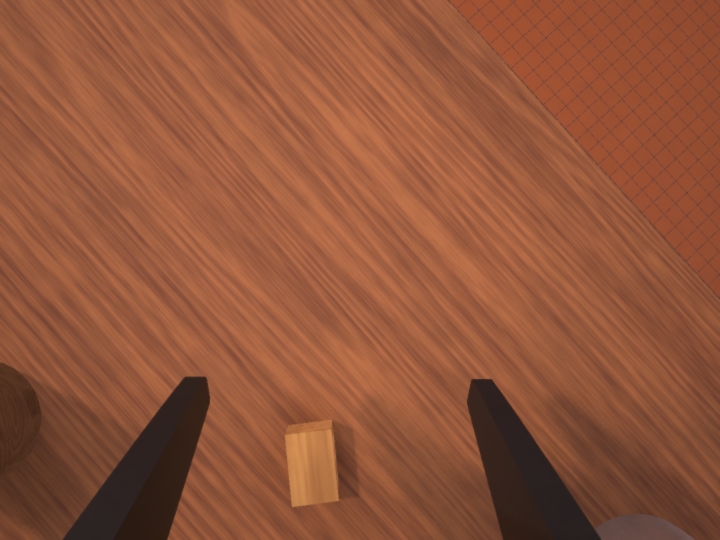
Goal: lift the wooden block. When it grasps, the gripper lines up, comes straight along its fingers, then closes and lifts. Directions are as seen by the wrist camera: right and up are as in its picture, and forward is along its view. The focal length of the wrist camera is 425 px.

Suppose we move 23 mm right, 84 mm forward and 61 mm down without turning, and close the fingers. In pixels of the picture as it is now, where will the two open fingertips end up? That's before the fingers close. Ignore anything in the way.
(305, 457) and (472, 458)

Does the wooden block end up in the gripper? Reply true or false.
false

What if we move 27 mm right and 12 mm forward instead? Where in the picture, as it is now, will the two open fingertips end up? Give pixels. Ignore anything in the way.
(291, 379) and (530, 381)

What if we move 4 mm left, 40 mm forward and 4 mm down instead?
(232, 372) and (438, 373)
